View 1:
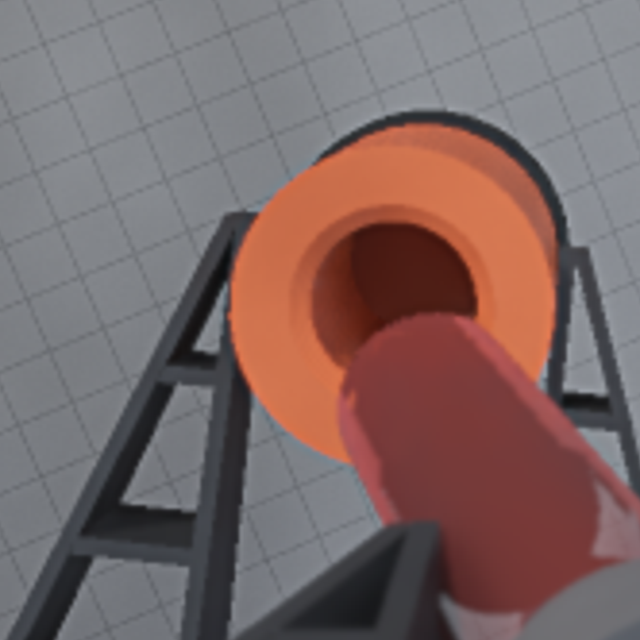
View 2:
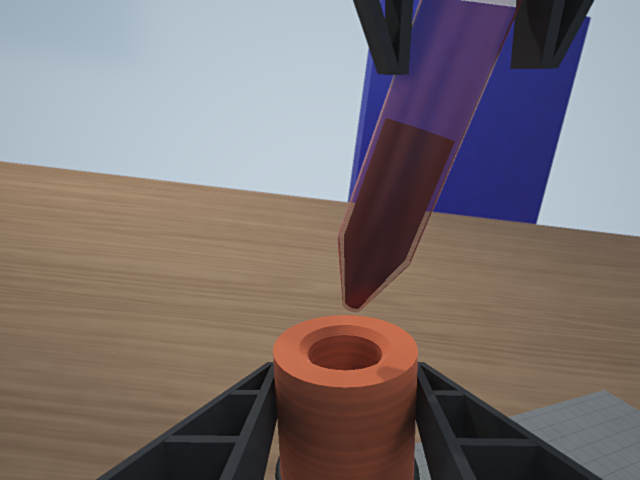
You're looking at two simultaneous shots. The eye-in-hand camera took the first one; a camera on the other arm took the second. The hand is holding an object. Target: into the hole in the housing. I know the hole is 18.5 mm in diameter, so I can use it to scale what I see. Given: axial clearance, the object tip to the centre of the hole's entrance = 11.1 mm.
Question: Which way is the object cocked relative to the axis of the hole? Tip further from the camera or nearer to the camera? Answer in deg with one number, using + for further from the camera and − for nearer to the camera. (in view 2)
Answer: 5
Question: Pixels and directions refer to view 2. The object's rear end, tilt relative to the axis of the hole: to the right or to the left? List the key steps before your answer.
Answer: Tip at (351, 307)
50 mm back along its center line: (434, 92)
If it were straight, that would be at (348, 81)
The difference has a component of 83.5 px to the right
At about 5.03 px/mm, that's 83.5 / 5.03 = 16.6 mm
Its rear end leans asin(16.6 / 50) = 19° that way, so its tip points to the left
Answer: right
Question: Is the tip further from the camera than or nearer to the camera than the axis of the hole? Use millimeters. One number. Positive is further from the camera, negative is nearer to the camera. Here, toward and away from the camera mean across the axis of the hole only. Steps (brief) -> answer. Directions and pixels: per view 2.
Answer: View 2: tip at (351, 307), hole at (344, 345)
View 1: tip at (393, 350), hole at (391, 307)
Let g be the gap along the axis, d the offset away from view 2's camera, and s the offset to the right in view 2
s ≈ 1.7 mm
In view 2 it looks 8.7 mm out along the axis: 0.88 g + 0.48 d = 8.7
In view 1 it looks 3.5 mm out along the axis: 0.21 g - 0.87 d - 0.44 s = 3.5
Solving: g = 11.1 mm, d = -2.2 mm
Answer: -2.2
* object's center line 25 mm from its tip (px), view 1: (454, 440)
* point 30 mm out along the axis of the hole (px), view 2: (342, 226)
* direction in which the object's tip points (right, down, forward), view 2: [-0.30, 0.89, 0.33]
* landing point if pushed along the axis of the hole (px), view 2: (351, 349)
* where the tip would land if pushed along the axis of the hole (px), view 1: (405, 329)
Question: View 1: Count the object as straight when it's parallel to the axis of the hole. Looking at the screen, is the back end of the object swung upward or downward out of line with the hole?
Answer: downward
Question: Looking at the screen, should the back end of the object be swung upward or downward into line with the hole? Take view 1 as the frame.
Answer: upward
